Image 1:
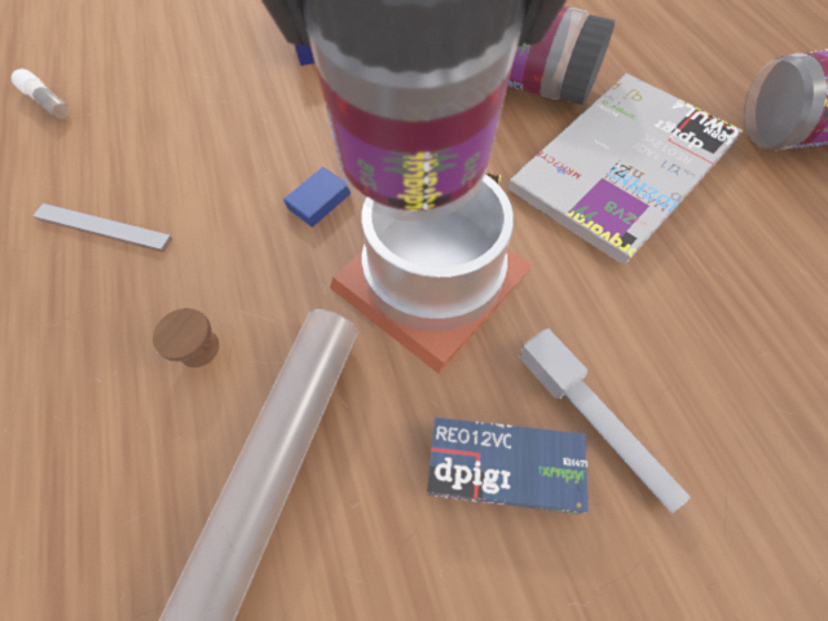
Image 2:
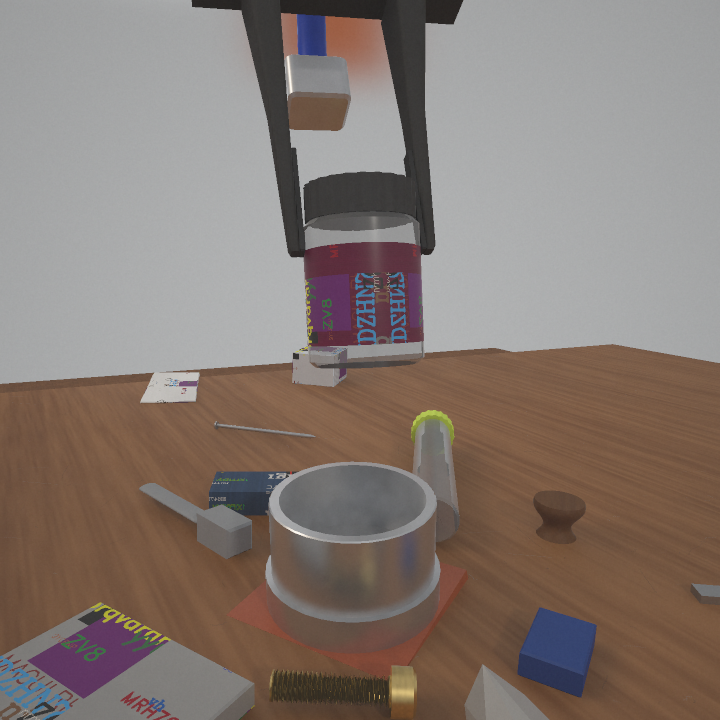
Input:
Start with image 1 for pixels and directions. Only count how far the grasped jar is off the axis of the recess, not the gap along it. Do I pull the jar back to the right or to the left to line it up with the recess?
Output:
right

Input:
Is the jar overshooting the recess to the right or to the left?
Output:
left

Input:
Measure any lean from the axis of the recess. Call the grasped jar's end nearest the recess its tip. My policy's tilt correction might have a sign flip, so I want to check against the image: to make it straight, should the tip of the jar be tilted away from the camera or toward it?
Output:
The tip should be tilted toward the camera.

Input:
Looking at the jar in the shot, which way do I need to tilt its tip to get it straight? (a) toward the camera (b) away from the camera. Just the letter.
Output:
a

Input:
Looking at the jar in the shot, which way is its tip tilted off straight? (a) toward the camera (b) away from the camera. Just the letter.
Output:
b

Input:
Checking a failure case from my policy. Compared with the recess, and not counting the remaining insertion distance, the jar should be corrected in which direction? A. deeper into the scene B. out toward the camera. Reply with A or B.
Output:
A
